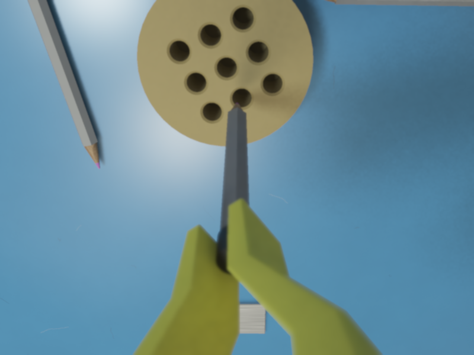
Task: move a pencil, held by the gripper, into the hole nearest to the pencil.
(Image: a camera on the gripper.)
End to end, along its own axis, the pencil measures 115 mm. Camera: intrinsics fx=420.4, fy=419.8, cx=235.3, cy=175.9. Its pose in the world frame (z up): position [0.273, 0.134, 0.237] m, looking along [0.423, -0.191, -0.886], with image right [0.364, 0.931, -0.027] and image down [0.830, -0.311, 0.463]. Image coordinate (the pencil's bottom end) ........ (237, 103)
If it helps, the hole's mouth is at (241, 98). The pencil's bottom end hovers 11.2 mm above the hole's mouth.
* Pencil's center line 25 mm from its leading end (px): (236, 124)
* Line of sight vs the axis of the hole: 17.1°
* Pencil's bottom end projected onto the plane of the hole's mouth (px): (237, 96)
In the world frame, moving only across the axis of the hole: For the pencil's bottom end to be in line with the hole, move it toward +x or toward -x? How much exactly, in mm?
2 mm +x
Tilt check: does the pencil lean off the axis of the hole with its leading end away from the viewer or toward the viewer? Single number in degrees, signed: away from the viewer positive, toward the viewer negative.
-3.3
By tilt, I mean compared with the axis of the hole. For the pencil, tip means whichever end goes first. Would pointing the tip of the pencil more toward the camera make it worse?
Yes
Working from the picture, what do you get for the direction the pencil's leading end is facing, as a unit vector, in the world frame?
[-0.06, 0.00, -1.00]
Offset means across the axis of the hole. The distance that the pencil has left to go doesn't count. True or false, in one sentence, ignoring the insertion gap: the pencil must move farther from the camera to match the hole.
True, it must move farther from the camera.
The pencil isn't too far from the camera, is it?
No, it isn't.
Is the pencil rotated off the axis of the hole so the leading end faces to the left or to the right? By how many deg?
1.2° left
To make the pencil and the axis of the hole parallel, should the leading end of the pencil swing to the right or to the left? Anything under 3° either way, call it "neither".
neither
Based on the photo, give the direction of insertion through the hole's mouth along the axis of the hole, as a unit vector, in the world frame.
[0.00, 0.00, -1.00]
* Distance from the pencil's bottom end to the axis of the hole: 2 mm
